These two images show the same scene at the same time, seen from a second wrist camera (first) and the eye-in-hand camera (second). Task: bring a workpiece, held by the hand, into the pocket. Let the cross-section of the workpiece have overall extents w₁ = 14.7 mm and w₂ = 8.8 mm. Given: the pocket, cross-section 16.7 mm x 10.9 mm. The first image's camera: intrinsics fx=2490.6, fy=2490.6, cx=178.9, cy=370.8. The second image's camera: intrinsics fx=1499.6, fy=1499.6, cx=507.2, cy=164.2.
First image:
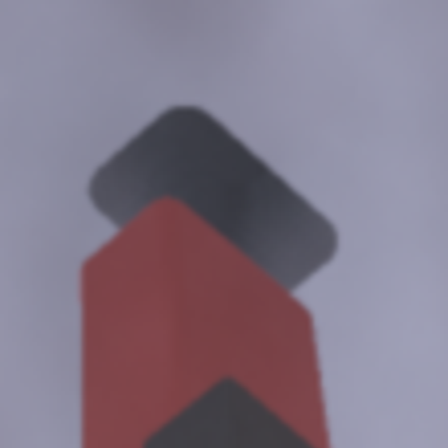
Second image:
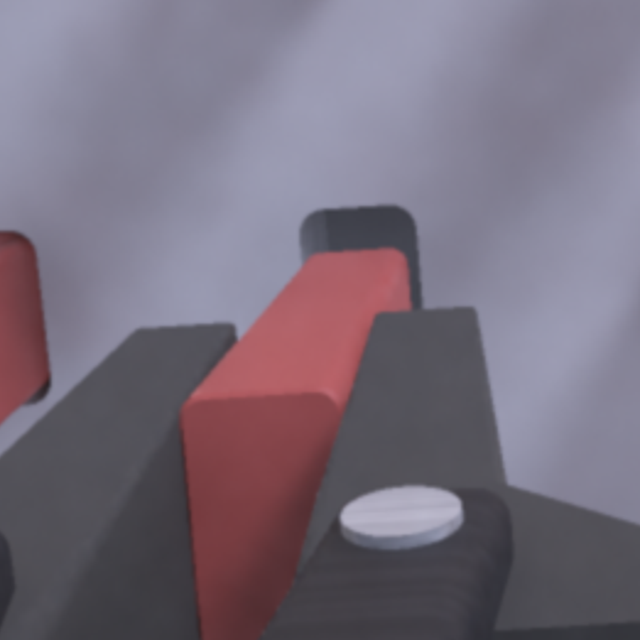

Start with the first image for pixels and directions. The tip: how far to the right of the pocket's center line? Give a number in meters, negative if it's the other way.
-0.0013

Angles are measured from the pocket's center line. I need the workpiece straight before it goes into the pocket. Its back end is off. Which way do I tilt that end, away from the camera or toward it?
Toward the camera.

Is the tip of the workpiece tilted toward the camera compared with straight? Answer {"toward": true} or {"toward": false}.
{"toward": true}
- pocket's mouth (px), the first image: (214,216)
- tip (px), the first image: (197,294)
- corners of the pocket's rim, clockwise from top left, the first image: (73,189), (186,91), (353,242), (241,333)
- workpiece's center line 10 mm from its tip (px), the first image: (204,385)
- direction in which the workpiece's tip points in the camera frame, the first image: [-0.04, -0.60, 0.80]
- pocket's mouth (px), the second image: (363,295)
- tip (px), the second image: (361,335)
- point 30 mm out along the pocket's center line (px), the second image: (323,392)
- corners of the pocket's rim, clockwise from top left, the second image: (296,210), (414,202), (428,379), (312,386)
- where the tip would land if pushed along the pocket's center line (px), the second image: (372,306)
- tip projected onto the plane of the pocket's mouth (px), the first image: (196,213)
